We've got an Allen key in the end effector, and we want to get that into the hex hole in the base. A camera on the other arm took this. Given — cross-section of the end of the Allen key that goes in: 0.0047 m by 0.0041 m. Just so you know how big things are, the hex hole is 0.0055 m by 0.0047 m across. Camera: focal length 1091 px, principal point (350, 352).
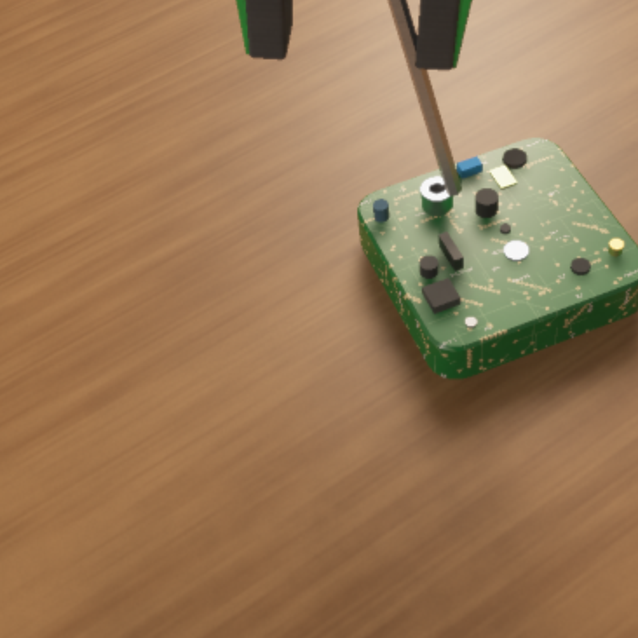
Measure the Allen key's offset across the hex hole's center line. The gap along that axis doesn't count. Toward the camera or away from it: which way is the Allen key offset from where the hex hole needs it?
Toward
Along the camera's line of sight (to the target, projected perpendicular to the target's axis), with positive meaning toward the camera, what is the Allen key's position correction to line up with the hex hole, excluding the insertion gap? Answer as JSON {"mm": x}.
{"mm": -4}
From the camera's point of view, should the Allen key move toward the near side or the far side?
Toward the far side.
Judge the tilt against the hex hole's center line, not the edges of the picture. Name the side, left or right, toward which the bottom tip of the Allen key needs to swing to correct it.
left
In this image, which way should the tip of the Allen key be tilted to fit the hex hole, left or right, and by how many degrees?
Left, 13 degrees
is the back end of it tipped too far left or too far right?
left
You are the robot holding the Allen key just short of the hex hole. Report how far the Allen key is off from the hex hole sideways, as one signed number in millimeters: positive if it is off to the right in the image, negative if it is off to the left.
+5 mm
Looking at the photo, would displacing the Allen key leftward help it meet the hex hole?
Yes
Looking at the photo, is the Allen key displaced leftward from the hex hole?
No
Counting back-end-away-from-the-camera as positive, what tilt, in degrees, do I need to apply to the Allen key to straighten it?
-9 degrees
